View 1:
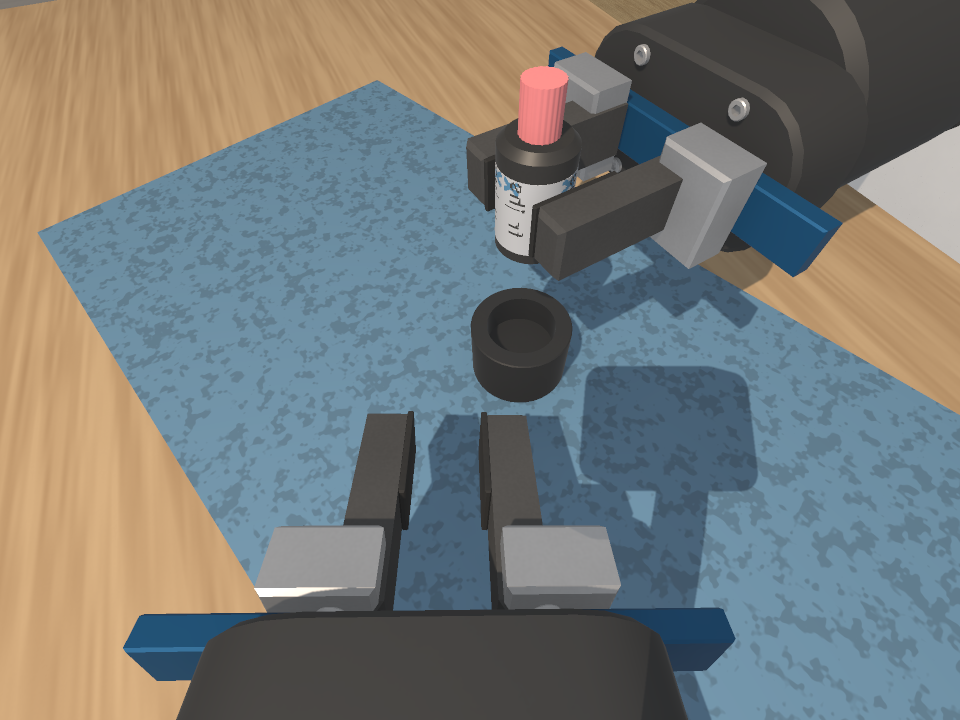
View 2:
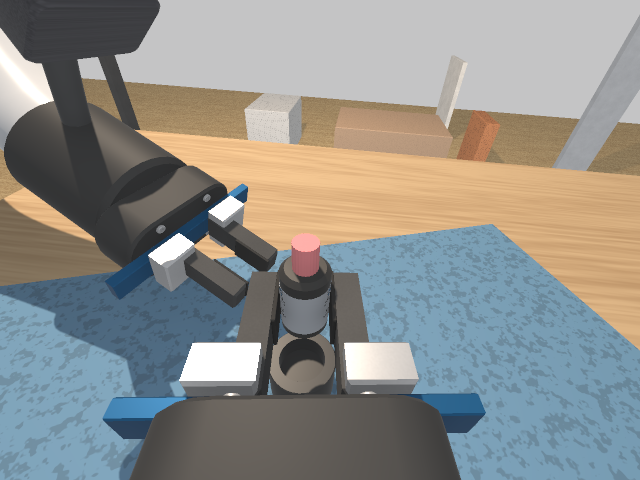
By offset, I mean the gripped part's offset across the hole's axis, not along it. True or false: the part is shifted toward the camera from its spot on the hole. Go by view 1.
False
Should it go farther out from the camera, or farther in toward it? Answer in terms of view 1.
Farther in toward the camera, 2 mm.
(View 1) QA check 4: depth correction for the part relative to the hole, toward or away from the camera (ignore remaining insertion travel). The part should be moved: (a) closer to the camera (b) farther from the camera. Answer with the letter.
a
